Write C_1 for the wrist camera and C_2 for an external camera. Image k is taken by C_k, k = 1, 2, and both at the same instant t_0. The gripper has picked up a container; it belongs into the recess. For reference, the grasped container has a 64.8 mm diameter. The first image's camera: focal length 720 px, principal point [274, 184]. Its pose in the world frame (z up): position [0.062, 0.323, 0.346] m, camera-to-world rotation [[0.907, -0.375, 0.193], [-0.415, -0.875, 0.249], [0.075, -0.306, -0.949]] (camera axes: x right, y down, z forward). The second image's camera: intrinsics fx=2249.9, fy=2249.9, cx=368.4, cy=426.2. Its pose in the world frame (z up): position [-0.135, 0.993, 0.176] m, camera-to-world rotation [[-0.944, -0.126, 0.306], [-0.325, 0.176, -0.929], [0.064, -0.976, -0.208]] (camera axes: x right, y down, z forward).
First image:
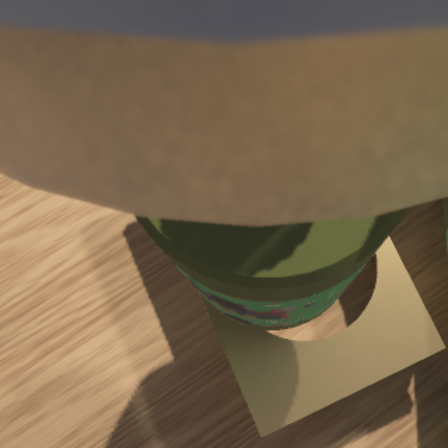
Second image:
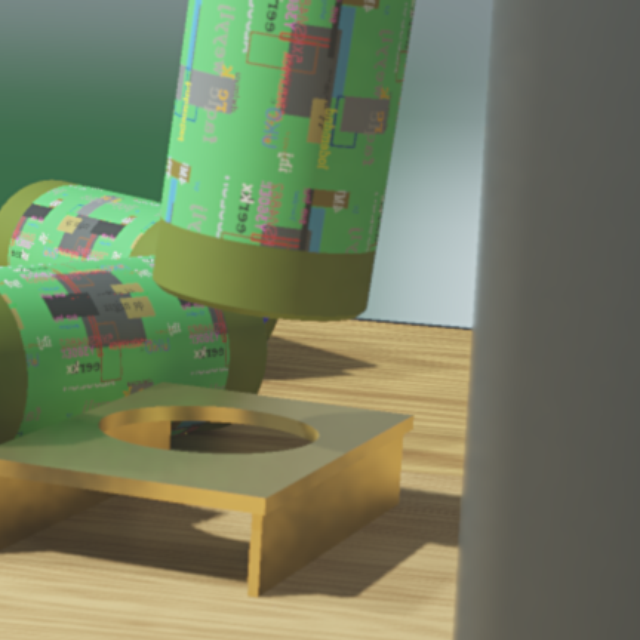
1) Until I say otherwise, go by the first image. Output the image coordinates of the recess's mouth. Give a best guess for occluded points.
[303, 264]
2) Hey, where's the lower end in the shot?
[272, 246]
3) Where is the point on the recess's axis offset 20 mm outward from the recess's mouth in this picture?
[308, 254]
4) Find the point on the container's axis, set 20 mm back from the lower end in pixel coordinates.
[271, 236]
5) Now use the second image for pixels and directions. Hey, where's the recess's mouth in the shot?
[208, 429]
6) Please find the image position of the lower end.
[259, 298]
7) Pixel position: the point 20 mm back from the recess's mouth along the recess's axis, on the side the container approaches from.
[212, 365]
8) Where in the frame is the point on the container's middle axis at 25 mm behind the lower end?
[271, 215]
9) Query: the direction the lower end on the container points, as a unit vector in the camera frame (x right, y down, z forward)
[-0.15, 0.96, 0.22]
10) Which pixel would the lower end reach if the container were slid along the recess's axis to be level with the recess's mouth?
[251, 439]
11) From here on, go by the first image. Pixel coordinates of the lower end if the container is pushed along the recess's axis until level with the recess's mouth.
[265, 267]
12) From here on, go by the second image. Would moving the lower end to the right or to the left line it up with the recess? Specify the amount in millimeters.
13.1 mm left
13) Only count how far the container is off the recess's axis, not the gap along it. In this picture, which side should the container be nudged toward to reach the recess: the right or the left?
It should be nudged toward the left.
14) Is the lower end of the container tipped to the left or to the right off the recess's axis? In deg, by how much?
5° left
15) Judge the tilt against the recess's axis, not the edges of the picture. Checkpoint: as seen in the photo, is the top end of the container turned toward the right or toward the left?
right
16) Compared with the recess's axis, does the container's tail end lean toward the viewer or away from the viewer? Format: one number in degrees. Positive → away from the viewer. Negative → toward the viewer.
-1
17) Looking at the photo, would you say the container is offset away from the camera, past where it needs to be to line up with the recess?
No
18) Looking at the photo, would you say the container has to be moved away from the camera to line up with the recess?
Yes
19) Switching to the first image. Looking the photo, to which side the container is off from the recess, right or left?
Left
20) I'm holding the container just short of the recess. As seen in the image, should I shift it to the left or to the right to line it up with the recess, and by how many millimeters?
To the right, 17.1 mm
